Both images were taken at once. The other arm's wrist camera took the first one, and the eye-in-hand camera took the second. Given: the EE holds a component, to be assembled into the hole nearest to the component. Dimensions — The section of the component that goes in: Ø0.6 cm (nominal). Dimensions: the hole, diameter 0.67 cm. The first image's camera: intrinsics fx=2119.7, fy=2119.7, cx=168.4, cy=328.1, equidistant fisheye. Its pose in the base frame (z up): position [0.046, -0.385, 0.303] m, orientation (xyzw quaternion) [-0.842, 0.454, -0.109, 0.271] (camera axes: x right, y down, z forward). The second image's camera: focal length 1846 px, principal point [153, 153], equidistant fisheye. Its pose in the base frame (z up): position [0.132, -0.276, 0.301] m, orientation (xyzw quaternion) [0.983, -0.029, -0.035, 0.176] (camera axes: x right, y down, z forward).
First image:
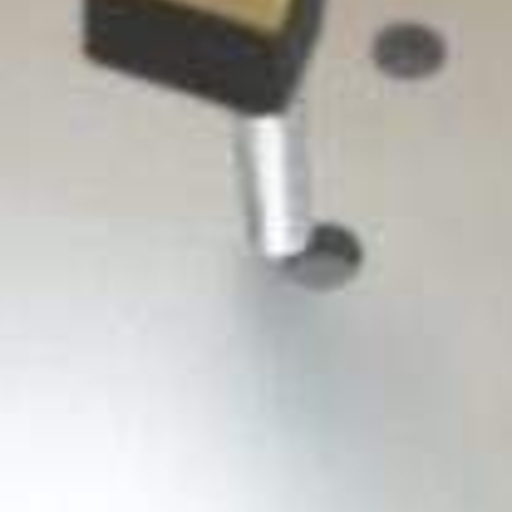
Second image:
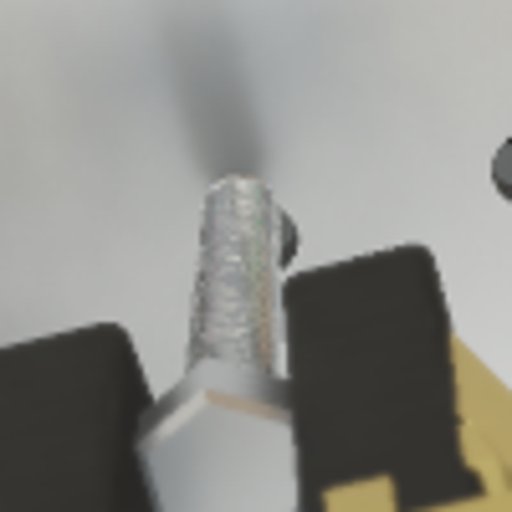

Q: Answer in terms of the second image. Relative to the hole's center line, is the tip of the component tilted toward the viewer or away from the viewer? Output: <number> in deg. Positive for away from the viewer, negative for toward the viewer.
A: 1.5
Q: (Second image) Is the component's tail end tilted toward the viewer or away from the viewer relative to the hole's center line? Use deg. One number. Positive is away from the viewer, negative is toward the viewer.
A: -1.5
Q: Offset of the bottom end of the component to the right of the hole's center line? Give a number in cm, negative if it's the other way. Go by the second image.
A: -0.13
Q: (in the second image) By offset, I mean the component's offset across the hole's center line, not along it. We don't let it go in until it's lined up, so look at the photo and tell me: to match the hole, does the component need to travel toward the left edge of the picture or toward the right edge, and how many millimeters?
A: Toward the right edge, 1.3 mm
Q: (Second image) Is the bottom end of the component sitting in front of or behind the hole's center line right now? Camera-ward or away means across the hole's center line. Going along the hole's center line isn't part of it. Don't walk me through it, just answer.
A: in front
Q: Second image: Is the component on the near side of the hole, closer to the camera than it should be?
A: Yes
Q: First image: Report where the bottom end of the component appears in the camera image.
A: [275, 228]
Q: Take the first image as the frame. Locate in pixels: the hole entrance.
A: [321, 254]
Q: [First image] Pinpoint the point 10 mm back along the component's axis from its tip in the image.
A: [269, 147]
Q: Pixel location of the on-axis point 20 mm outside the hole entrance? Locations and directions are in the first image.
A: [319, 90]
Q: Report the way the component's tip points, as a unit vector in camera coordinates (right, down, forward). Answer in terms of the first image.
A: [0.08, 0.57, 0.82]
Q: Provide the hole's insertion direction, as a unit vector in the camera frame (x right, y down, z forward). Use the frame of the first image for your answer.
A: [0.06, 0.56, 0.83]
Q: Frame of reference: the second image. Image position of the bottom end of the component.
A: [240, 208]
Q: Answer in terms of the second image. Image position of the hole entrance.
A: [256, 240]
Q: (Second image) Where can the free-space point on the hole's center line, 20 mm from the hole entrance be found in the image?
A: [254, 354]
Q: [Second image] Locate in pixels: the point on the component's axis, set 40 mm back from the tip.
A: [228, 455]
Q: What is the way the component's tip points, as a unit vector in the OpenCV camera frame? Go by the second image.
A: [0.06, -0.32, 0.94]
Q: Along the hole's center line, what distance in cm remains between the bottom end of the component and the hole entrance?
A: 0.21 cm
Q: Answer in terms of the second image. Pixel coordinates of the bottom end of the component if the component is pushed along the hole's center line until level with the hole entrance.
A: [241, 198]
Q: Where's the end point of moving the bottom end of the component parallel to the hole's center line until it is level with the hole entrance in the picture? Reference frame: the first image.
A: [275, 244]
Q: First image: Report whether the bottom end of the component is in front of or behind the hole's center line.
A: behind
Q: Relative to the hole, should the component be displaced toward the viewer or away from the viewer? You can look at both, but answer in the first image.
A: Toward the viewer
